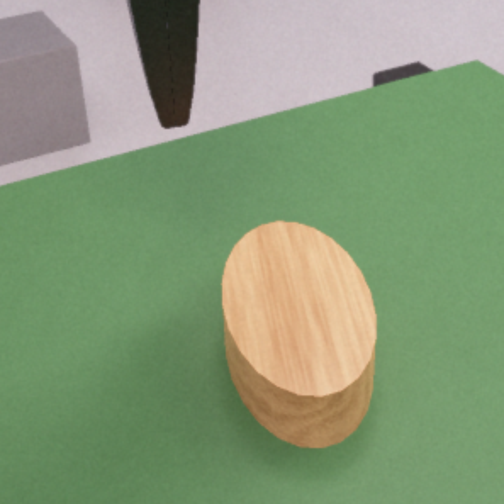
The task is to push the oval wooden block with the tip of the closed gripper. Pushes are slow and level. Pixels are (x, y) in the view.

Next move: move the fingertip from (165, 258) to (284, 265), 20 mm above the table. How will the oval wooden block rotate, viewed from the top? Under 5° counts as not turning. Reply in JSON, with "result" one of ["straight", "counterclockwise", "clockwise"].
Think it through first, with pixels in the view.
In the view, it goes mostly right.
The center of mass is at (297, 324). Projected to the push's height, it's at (297, 316).
The push's line passes above the center of mass.
Pushing right, above the center of mass, turns it clockwise.
Answer: {"result": "clockwise"}
